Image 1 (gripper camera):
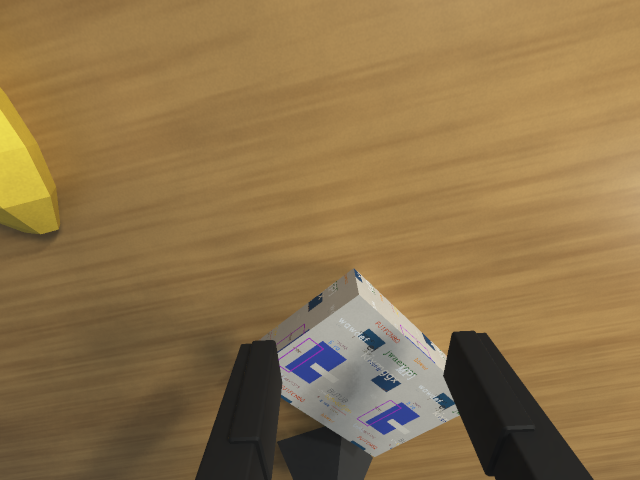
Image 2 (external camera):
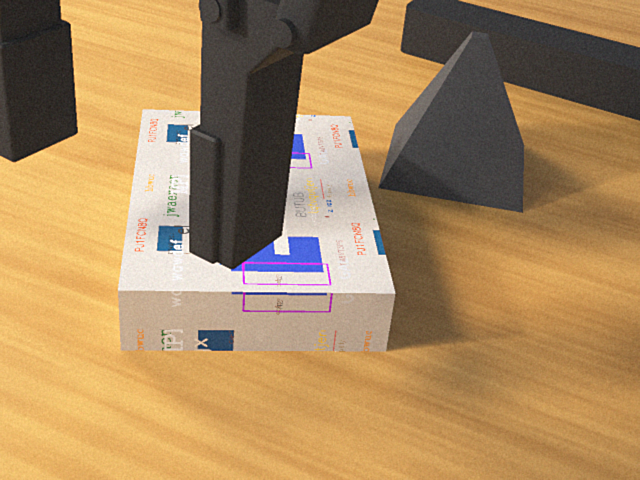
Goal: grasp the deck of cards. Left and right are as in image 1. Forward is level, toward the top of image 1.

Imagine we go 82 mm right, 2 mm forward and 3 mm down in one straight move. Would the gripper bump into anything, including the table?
No
